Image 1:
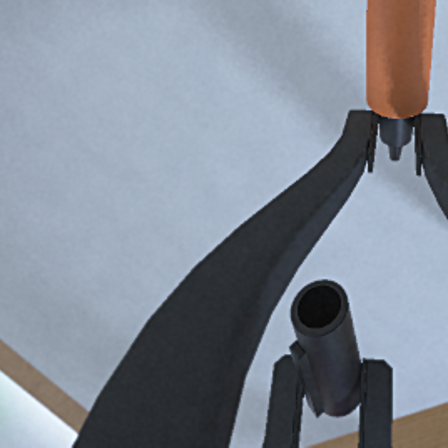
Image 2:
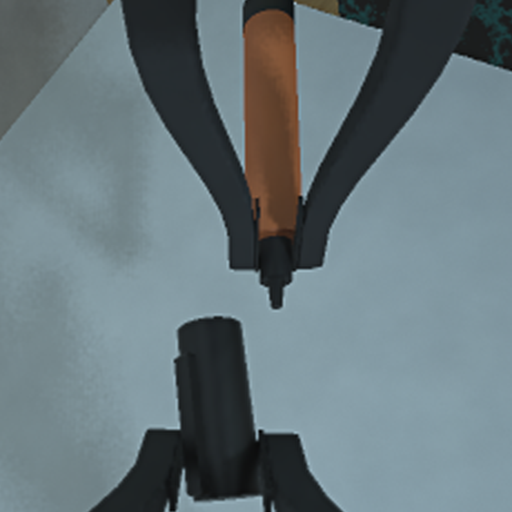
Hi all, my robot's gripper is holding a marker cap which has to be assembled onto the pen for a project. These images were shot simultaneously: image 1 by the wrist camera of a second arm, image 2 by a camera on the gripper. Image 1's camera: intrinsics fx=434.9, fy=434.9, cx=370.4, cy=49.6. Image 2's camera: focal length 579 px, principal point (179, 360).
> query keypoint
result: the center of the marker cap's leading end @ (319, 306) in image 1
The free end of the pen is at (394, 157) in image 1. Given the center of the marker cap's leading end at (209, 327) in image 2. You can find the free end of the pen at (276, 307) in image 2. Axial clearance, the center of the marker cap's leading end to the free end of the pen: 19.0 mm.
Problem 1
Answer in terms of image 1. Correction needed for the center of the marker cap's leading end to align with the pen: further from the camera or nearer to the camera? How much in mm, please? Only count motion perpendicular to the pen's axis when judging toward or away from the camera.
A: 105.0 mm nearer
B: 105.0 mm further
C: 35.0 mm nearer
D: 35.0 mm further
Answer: D
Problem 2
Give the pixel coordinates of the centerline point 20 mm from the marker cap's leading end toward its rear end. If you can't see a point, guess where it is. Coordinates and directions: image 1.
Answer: (330, 349)
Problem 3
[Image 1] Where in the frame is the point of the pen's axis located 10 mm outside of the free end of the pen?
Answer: (393, 181)
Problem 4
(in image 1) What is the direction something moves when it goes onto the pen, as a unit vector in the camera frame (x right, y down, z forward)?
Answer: [0.01, -0.89, -0.46]
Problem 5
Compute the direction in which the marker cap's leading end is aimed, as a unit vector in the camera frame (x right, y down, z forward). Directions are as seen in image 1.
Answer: [-0.11, -0.88, -0.45]
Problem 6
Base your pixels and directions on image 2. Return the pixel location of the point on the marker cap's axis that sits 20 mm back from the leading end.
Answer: (218, 410)
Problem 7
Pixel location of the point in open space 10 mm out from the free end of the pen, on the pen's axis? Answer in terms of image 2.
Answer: (277, 338)
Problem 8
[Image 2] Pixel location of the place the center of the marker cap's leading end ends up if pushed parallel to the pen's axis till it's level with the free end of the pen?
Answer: (209, 254)
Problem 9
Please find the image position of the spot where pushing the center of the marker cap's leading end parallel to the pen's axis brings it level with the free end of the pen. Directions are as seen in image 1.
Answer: (315, 257)
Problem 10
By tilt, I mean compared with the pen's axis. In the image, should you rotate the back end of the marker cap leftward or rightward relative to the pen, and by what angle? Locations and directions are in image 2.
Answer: Leftward, 6°
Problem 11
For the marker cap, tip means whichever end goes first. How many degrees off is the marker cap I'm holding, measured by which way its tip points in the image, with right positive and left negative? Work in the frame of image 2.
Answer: -6°
